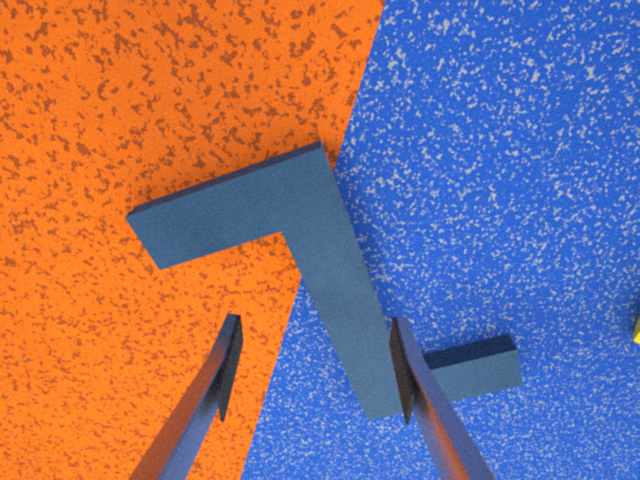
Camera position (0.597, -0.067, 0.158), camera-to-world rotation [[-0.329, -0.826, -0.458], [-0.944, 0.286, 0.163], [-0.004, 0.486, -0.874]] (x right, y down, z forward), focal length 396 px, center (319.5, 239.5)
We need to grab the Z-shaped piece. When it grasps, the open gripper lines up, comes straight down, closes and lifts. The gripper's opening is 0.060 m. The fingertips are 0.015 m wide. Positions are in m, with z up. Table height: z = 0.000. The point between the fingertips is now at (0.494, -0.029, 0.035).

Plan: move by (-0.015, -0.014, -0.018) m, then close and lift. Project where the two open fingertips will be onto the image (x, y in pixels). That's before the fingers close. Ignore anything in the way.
(291, 316) and (423, 318)

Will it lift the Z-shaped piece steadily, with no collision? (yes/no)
no
